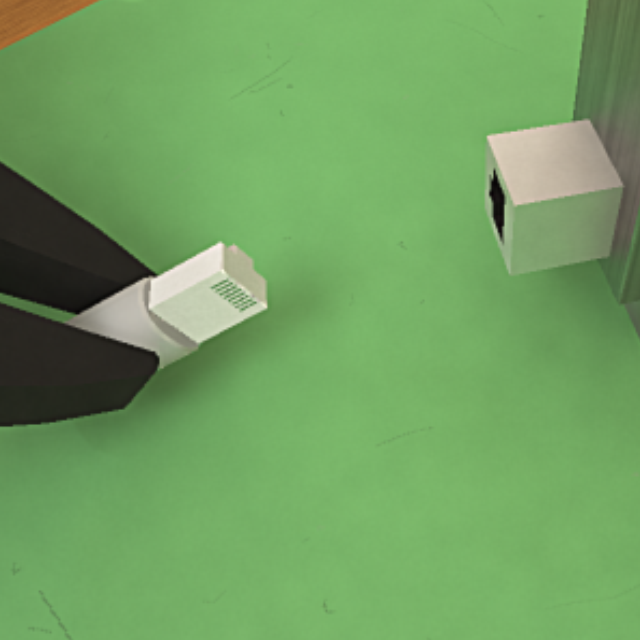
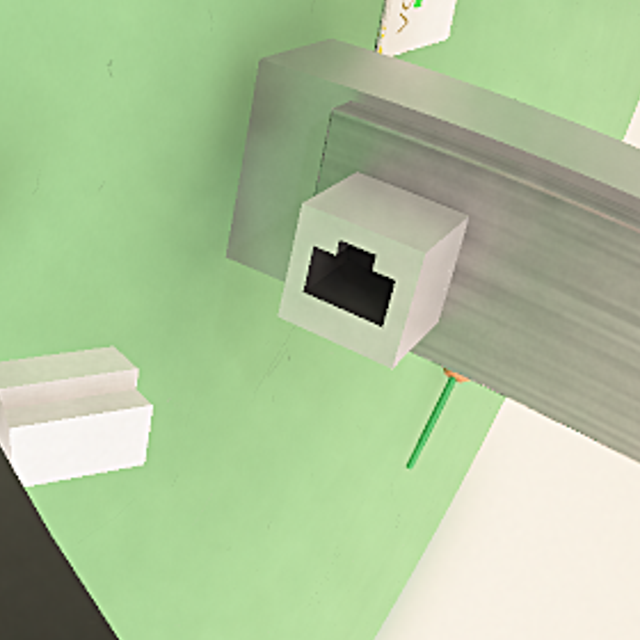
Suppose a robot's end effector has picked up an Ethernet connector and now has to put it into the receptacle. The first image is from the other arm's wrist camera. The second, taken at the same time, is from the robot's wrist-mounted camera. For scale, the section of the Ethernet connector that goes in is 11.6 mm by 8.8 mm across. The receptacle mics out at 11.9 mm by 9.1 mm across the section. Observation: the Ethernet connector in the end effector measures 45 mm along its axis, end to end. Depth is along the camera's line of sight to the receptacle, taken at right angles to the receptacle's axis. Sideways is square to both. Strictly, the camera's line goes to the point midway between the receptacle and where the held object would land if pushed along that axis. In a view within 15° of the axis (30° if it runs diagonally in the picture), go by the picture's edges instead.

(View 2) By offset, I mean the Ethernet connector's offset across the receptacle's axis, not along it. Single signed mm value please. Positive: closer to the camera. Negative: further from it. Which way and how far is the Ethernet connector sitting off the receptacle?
-3.2
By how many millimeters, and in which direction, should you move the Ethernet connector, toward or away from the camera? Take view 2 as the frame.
3.2 mm toward the camera
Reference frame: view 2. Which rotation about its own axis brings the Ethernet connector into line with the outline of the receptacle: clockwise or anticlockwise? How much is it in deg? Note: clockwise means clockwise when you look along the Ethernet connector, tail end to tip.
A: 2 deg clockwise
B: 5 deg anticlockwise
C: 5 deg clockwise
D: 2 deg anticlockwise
C
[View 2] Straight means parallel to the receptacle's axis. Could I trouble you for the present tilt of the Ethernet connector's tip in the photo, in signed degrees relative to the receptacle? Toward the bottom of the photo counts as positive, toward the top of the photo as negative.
+23°
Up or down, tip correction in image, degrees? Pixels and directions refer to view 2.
Up 23°
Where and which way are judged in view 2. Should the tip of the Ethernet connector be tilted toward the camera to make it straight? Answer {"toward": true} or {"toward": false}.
{"toward": false}
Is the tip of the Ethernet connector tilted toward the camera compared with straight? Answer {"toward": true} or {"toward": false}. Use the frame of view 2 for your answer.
{"toward": true}
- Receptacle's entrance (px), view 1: (498, 207)
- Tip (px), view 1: (245, 275)
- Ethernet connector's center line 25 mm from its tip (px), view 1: (128, 337)
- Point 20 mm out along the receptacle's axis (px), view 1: (384, 227)
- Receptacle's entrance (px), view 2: (348, 286)
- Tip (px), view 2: (121, 406)
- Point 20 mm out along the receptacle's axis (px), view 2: (278, 340)
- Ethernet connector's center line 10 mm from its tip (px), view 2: (30, 421)
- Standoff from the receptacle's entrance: 44.0 mm
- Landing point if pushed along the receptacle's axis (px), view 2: (312, 272)
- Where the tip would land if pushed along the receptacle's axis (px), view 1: (497, 228)
